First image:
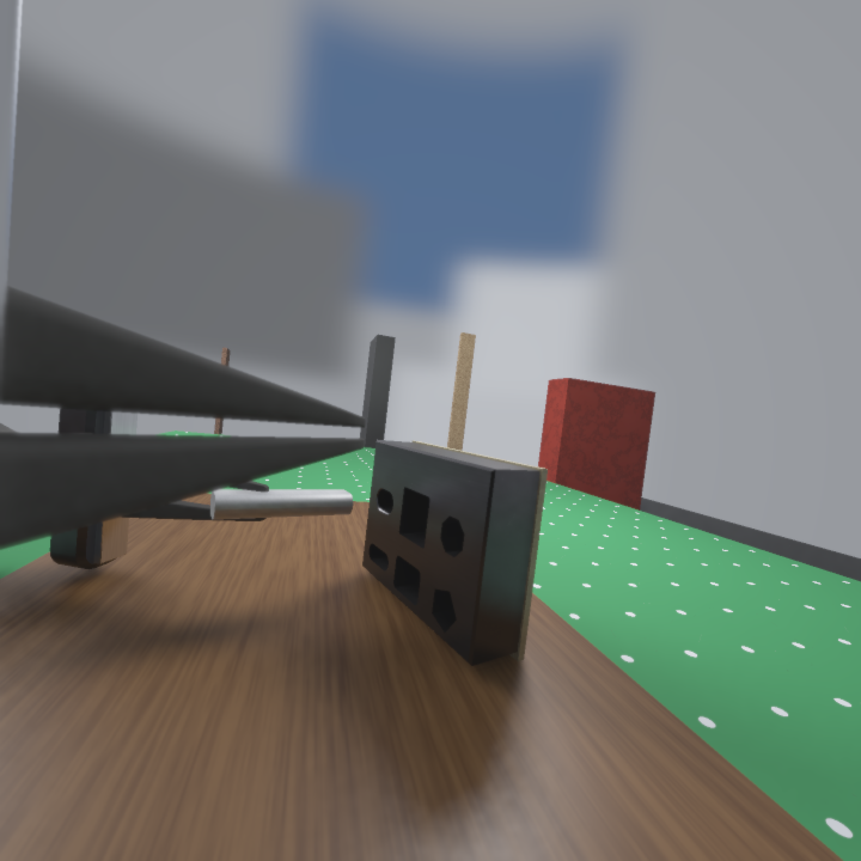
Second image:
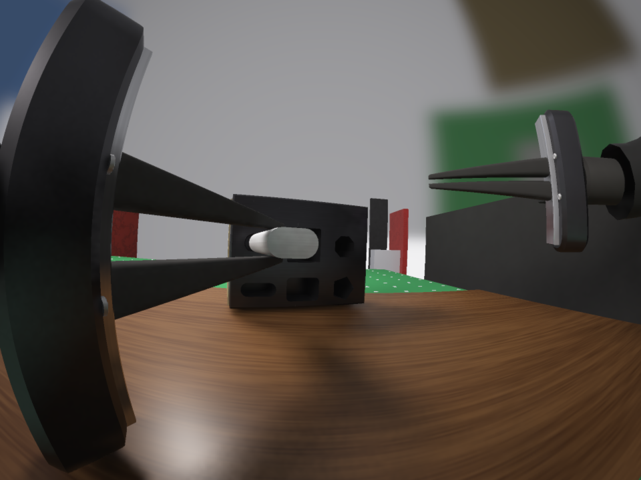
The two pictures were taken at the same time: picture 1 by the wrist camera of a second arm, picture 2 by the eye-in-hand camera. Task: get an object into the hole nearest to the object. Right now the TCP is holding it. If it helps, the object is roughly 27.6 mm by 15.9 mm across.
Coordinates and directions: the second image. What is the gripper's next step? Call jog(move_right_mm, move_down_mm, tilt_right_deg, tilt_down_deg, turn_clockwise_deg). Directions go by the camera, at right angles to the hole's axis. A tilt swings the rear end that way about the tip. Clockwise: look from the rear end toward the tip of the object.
jog(-0.1, 0.0, 0, 0, 0)
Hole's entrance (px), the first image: [384, 501]
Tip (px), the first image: [346, 501]
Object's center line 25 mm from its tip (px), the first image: [313, 502]
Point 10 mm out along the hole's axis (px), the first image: [373, 501]
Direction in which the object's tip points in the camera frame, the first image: [0.83, 0.08, 0.55]
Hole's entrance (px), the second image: [259, 243]
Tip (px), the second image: [265, 243]
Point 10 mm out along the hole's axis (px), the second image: [261, 243]
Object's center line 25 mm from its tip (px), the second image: [270, 243]
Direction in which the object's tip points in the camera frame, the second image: [-0.38, 0.01, 0.93]
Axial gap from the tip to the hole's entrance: 33 mm
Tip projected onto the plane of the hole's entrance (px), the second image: [259, 243]
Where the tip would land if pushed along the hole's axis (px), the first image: [384, 501]
